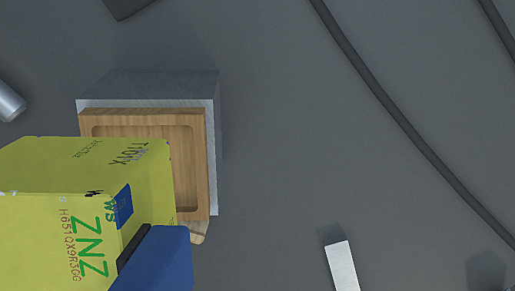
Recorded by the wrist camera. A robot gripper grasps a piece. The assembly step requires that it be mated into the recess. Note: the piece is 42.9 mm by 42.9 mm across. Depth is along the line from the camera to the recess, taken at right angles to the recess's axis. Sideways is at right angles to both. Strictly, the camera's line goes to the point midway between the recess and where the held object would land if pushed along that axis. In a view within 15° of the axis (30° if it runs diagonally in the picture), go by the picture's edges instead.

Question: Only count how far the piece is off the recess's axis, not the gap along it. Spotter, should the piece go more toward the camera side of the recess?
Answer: No
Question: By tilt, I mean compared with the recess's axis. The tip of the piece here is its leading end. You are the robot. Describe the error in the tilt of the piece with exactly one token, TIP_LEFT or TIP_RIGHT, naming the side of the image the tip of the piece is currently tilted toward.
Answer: TIP_RIGHT
